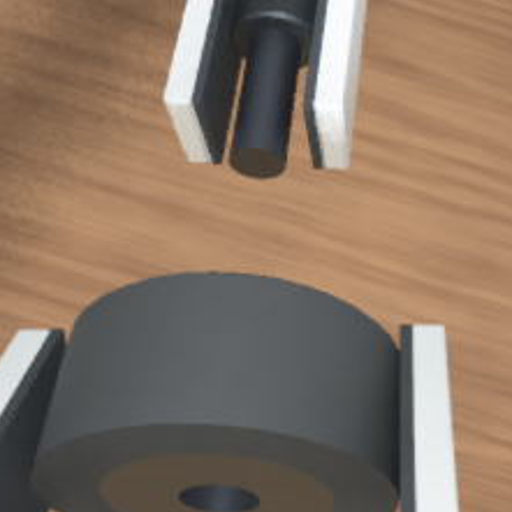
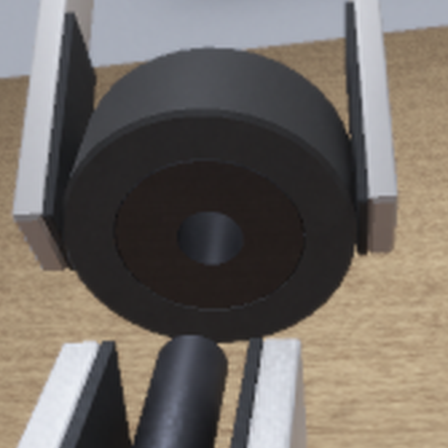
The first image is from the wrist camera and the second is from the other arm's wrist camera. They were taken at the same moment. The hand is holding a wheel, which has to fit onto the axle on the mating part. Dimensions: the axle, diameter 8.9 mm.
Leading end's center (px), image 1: (240,358)
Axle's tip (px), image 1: (257,164)
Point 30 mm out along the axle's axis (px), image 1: (229,346)
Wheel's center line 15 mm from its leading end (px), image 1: (224,464)
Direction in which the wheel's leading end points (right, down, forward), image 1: [0.00, -0.78, 0.63]
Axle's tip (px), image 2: (192,364)
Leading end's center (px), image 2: (210,238)
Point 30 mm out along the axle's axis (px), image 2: (220,242)
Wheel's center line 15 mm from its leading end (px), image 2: (217,182)
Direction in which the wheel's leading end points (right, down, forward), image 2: [0.05, 0.55, -0.83]
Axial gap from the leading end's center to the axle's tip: 31.6 mm
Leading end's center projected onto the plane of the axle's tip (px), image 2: (178,365)
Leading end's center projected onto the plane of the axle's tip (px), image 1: (268,164)

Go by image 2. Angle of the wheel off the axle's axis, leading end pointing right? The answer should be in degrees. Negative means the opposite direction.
4

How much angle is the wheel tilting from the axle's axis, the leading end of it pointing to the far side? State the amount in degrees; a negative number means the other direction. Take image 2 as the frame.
7

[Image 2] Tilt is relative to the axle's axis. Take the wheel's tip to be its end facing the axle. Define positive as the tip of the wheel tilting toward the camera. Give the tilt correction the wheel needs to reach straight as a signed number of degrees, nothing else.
7

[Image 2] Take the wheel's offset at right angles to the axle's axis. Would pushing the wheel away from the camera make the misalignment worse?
Yes

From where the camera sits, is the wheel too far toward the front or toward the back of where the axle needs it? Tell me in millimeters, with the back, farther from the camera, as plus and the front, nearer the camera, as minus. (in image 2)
+0.6 mm

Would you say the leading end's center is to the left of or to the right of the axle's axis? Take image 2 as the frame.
Left

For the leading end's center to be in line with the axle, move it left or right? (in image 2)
Right

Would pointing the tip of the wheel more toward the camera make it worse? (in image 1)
No

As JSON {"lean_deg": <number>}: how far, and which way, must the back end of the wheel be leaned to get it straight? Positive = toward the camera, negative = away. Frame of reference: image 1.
{"lean_deg": -8}
